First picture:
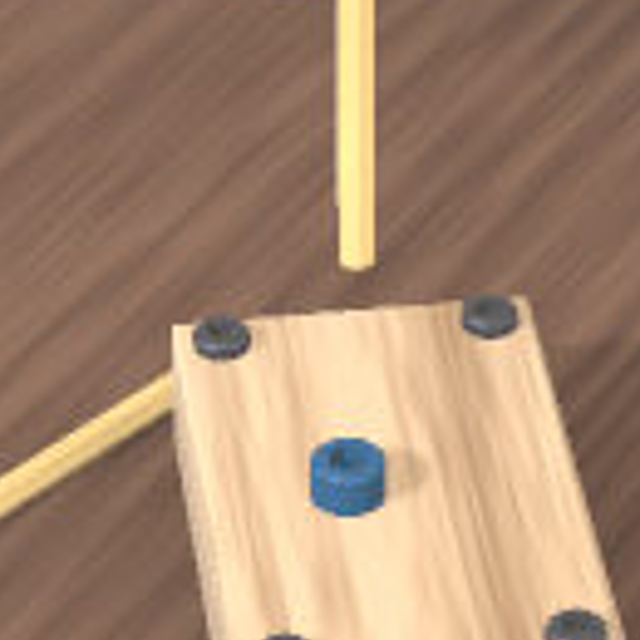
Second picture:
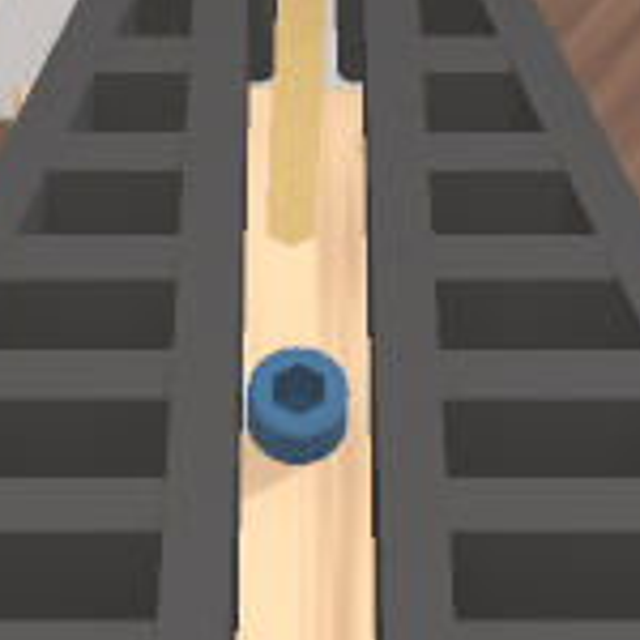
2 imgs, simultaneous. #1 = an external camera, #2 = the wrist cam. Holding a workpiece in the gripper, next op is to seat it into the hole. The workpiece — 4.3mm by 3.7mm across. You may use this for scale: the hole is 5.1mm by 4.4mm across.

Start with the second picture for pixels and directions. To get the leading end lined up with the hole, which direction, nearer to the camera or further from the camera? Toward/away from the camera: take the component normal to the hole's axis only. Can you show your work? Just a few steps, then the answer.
The second picture: leading end at (290, 226), hole at (298, 389)
The first picture: leading end at (356, 260), hole at (348, 457)
Let g be the gap along the axis, d the offset away from the second picture's camera, and s the offset to the right in the second picture
s ≈ -1.0 mm
In the second picture it looks 12.4 mm out along the axis: 0.49 g + 0.87 d = 12.4
In the first picture it looks 21.9 mm out along the axis: 0.8 g - 0.6 d - 0.07 s = 21.9
Solving: g = 26.7 mm, d = -0.8 mm
Answer: further
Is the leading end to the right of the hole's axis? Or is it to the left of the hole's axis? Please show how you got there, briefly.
Leading end at (290, 226), hole at (298, 389)
Gap along the axis ≈ 26.8 mm
Pushed straight in, it lands at (285, 397)
Its miss has a component of 12.2 px to the left
Scale that way ≈ 11.77 px/mm
Offset = 12.2 / 11.77 = 1.0 mm
Answer: left
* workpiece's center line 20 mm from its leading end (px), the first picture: (356, 111)
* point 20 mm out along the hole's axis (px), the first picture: (348, 315)
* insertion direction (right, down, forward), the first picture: [0.04, 0.80, 0.60]
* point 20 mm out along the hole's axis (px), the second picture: (302, 264)
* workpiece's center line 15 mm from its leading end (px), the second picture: (295, 113)
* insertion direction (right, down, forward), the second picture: [-0.02, 0.67, 0.74]
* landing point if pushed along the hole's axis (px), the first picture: (356, 453)
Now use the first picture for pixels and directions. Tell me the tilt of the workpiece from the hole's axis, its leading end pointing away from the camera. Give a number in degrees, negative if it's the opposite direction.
1
